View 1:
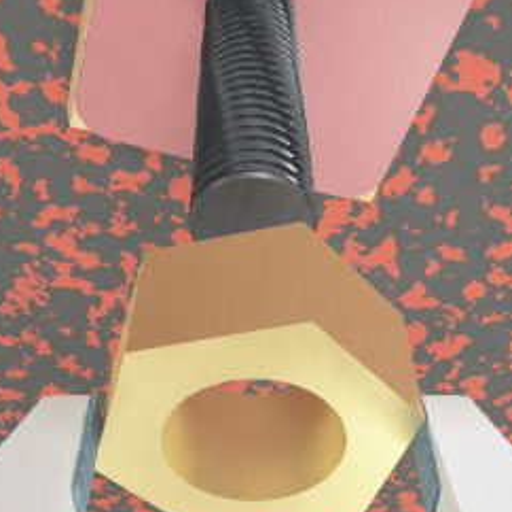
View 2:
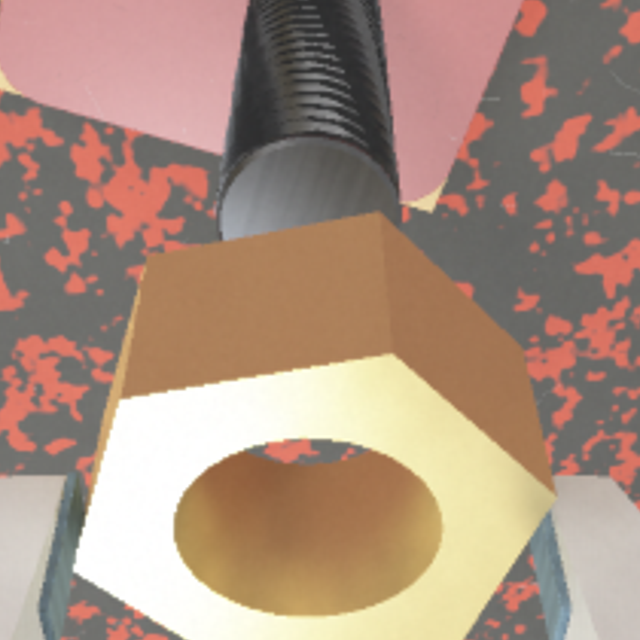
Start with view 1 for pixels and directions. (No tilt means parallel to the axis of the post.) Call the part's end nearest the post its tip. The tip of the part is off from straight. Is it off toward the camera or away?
away
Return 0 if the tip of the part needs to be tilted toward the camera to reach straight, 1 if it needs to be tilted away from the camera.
0
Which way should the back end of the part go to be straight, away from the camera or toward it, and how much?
Away from the camera, 4 degrees.
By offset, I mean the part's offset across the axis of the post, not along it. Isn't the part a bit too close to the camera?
Yes
